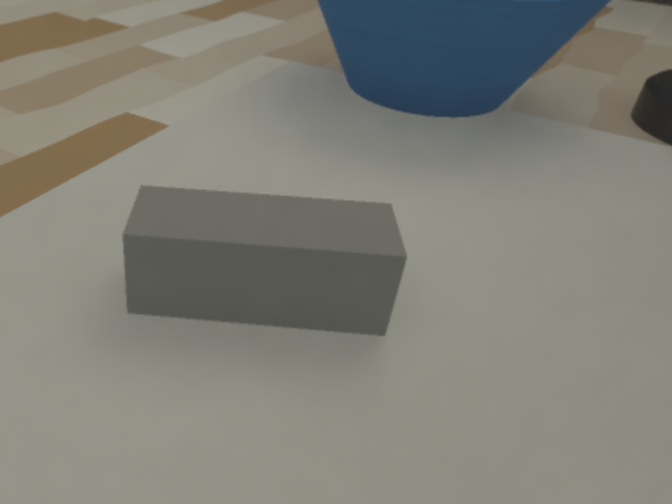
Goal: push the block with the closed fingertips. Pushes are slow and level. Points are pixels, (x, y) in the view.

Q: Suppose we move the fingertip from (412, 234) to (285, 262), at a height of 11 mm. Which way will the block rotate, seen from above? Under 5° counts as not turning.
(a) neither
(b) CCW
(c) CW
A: c
